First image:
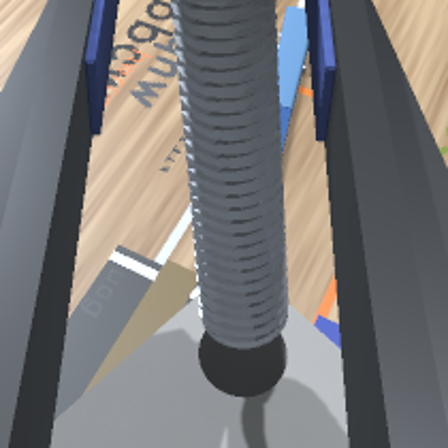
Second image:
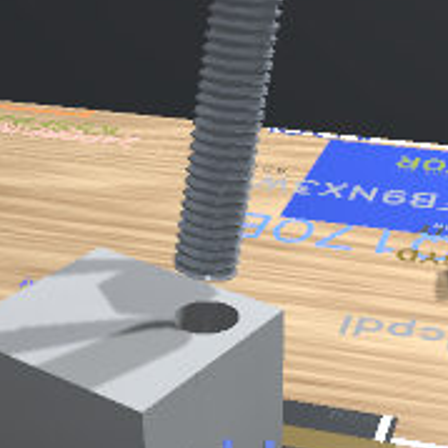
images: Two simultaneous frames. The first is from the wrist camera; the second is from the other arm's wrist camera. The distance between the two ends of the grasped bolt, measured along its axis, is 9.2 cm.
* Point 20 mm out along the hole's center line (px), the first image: [247, 291]

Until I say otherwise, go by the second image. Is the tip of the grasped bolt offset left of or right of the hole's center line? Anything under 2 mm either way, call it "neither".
neither
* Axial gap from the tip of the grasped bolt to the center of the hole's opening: 0.0128 m
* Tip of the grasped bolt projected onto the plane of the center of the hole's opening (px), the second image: [206, 316]
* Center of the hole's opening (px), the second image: [206, 317]
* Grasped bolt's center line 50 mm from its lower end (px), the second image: [238, 51]

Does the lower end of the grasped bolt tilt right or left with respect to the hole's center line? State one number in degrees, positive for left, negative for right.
10.4

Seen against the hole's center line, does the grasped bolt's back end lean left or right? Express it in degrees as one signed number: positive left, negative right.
-10.4
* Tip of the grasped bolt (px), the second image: [204, 270]

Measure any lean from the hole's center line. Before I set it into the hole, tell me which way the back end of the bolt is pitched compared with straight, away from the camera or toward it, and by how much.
Away from the camera by 6.2°

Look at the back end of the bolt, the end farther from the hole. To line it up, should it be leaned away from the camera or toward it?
Toward it
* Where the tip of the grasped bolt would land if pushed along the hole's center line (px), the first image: [241, 352]
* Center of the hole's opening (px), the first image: [242, 353]
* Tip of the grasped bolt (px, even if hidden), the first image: [244, 314]
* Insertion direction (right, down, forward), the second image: [0.01, 0.79, 0.62]
